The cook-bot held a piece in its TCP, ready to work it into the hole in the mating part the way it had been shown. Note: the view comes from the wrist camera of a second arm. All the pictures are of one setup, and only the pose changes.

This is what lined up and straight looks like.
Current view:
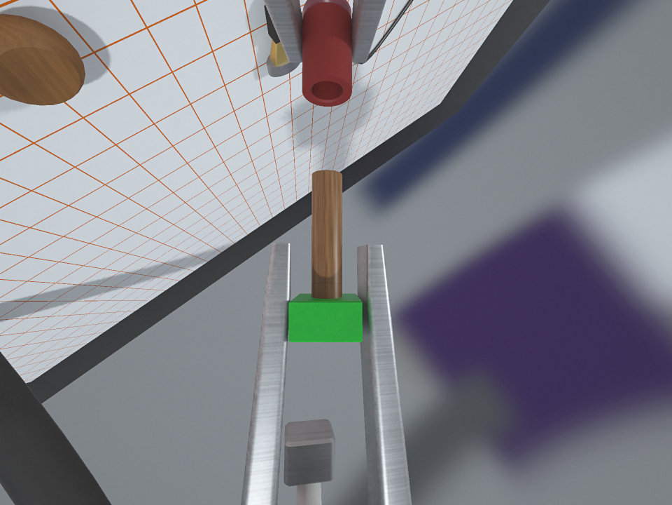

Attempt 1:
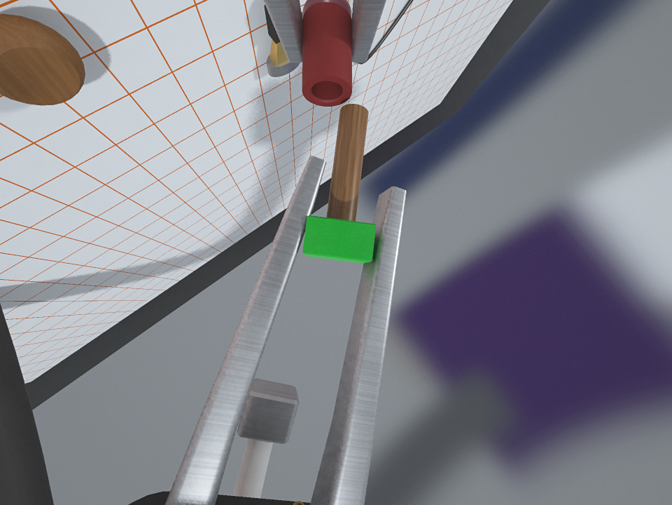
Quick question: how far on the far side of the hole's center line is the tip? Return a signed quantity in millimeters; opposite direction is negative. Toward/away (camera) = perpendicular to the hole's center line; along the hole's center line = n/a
5
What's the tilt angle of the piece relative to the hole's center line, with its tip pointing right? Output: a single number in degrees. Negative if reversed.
7
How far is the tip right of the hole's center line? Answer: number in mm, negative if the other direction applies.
10
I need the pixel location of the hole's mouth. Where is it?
(327, 92)
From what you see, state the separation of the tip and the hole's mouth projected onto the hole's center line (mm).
5

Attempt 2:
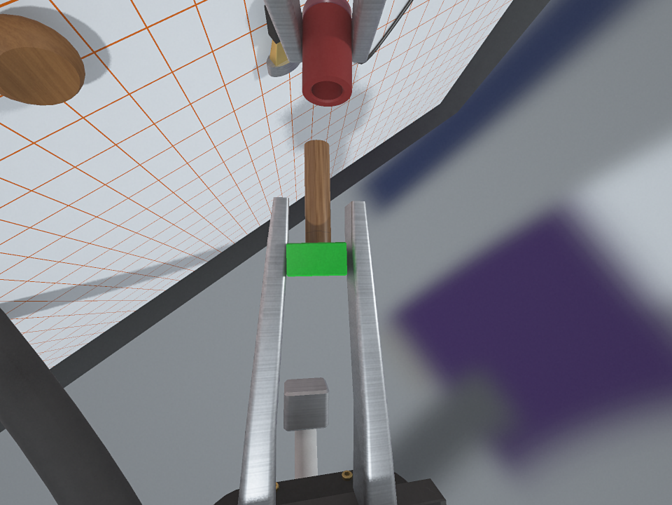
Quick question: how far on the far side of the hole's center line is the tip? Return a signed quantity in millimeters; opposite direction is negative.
19
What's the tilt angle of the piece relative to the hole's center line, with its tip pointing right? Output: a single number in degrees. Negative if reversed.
-1
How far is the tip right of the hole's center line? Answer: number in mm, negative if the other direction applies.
-4
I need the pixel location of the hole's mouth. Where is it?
(327, 92)
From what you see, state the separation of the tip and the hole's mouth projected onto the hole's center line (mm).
11

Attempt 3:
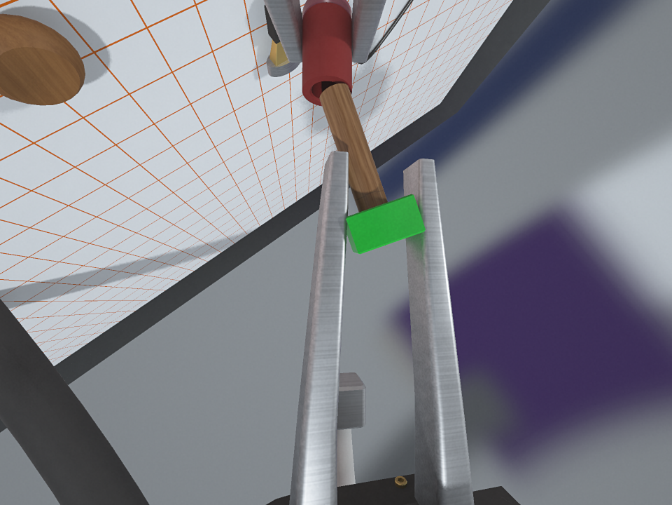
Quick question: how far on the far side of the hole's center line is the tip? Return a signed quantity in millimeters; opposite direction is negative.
-2
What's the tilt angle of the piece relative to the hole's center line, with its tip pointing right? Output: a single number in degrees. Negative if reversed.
-19
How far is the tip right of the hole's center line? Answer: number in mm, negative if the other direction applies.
2
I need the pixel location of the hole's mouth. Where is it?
(327, 92)
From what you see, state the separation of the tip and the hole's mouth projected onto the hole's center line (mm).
2

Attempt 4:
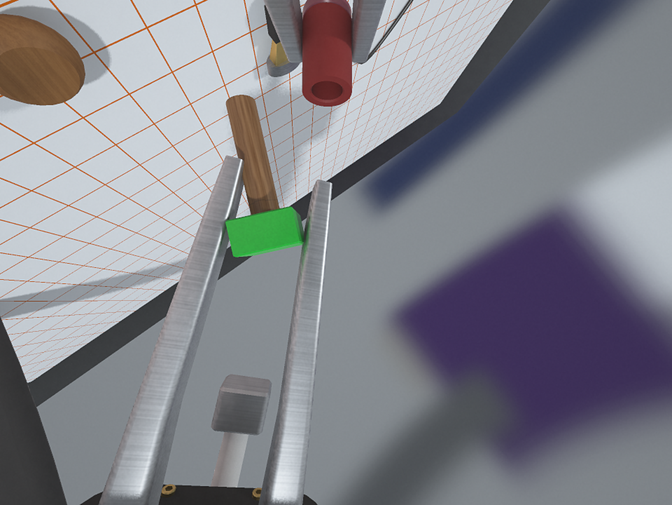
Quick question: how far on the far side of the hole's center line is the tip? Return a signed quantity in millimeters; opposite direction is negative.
9
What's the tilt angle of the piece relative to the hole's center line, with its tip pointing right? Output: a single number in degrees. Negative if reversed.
-13
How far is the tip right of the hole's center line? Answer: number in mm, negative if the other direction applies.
-30
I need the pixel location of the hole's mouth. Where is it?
(327, 92)
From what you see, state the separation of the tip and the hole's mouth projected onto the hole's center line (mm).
2

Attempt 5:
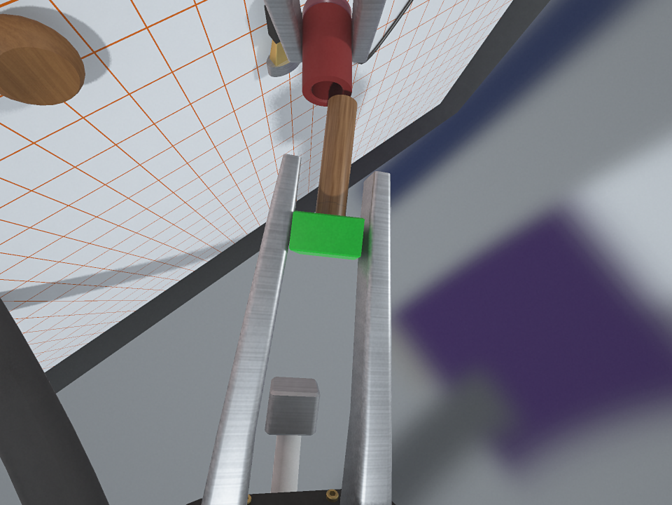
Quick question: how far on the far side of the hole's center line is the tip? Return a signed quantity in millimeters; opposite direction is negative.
1
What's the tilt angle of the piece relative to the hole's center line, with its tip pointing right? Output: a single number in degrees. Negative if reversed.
6
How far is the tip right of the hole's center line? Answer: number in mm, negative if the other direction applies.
5
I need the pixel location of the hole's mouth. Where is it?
(327, 92)
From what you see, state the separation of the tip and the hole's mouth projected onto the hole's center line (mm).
3

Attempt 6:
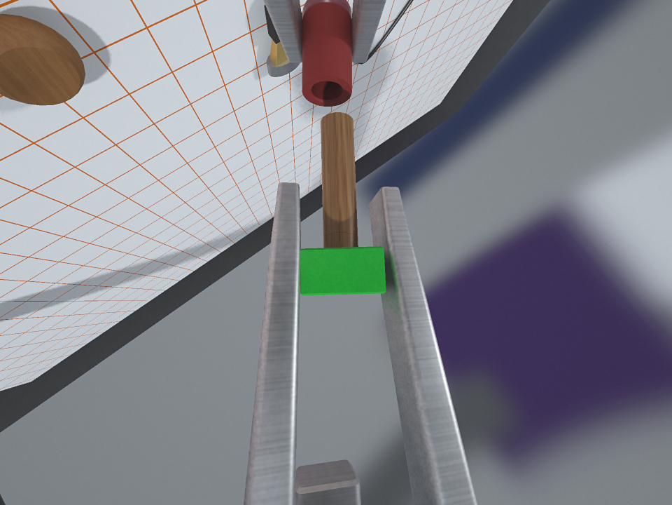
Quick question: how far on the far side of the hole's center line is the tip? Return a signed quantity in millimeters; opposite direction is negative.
-8
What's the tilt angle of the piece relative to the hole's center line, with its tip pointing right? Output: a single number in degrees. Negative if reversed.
-2
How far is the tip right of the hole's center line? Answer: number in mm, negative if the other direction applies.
3
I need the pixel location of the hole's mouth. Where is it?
(327, 92)
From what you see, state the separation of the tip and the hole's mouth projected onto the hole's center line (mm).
15

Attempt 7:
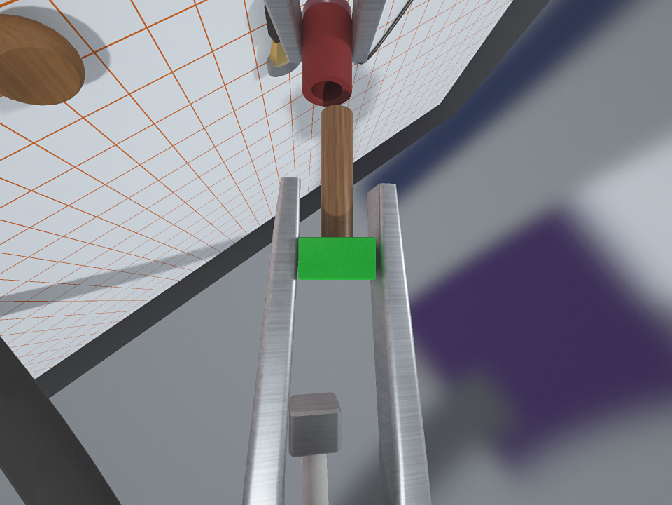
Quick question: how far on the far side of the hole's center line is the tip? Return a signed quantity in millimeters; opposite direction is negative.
-5
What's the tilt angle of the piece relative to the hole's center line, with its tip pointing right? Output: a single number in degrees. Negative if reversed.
0
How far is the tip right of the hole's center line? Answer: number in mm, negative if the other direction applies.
3
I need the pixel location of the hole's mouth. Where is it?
(327, 92)
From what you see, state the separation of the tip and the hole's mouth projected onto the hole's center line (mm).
10
